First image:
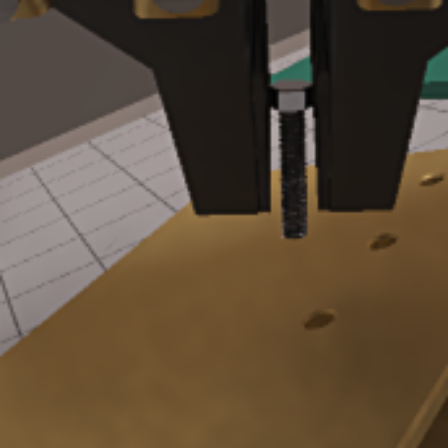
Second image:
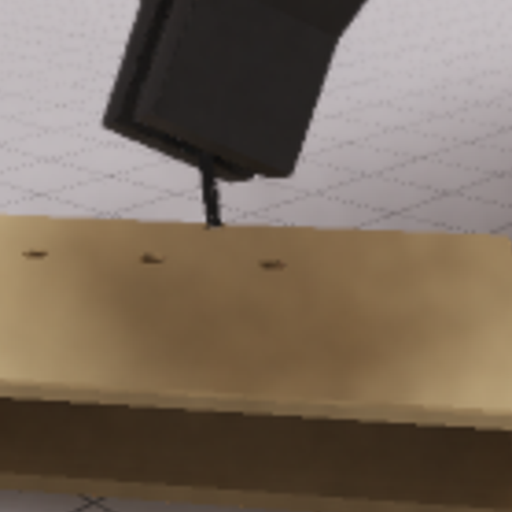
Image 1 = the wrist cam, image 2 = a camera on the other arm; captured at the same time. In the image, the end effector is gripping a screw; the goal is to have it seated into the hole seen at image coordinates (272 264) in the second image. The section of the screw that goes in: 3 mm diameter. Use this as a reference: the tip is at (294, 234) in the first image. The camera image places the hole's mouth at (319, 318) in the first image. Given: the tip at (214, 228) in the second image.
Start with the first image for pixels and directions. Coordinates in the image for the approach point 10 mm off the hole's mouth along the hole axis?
(289, 234)

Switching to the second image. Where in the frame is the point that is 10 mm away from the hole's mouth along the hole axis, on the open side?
(272, 191)

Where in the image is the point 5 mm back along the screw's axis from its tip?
(209, 189)

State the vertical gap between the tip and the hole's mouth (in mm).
6 mm

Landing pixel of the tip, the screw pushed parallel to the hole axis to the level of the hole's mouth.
(214, 274)

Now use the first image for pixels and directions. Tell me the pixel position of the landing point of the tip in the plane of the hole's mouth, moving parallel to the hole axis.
(311, 283)

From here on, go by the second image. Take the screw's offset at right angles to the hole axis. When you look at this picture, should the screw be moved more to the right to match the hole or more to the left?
right

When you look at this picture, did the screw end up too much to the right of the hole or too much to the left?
left

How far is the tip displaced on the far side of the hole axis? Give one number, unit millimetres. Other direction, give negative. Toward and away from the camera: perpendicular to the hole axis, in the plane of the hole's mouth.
-4

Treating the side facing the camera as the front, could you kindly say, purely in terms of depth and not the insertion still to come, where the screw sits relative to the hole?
In front of it

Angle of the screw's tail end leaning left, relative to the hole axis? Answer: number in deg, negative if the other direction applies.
8

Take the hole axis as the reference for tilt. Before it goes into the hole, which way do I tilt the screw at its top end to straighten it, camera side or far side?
Camera side
